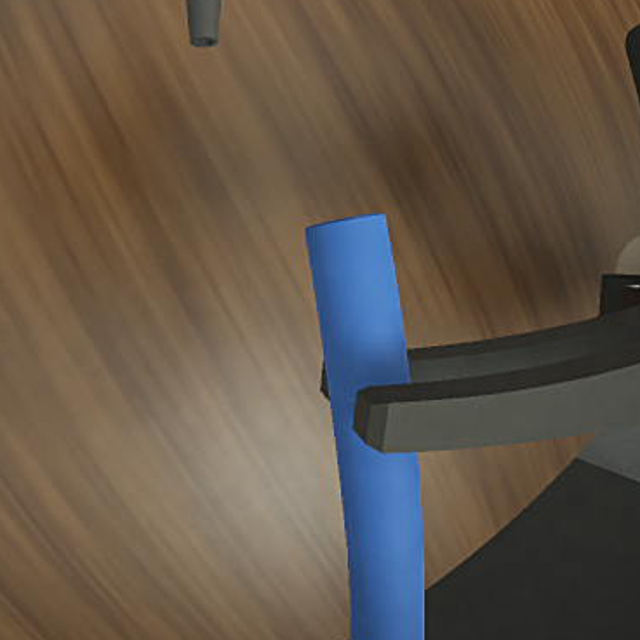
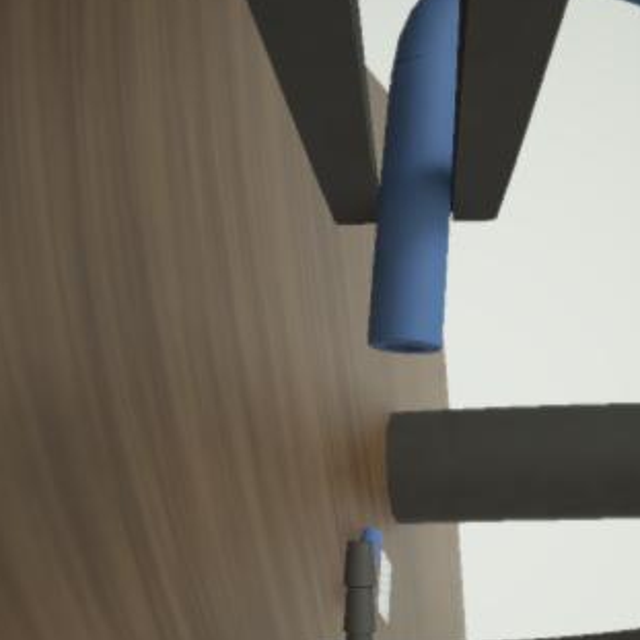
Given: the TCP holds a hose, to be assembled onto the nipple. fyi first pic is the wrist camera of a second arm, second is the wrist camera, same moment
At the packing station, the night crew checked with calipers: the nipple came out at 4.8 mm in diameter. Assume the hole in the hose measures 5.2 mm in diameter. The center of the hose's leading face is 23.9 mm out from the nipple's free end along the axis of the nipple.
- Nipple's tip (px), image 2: [360, 541]
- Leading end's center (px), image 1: [344, 220]
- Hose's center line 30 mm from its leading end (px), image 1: [378, 470]
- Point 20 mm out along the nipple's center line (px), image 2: [362, 403]
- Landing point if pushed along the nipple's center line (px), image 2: [401, 545]
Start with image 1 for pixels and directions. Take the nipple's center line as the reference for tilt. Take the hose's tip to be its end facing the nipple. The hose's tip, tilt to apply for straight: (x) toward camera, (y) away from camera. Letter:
x
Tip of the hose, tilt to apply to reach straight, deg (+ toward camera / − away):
2°
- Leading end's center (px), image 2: [404, 348]
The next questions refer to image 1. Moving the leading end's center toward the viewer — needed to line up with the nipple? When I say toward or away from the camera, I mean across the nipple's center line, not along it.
No
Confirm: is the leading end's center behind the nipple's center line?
No
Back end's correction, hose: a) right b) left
b
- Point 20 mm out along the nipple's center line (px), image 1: [207, 195]
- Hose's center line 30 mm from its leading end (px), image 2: [419, 132]
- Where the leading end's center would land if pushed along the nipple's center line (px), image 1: [329, 23]
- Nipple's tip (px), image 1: [204, 42]
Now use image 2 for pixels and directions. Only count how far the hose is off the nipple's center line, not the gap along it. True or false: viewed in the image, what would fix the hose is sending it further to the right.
False
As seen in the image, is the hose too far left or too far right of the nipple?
Too far right
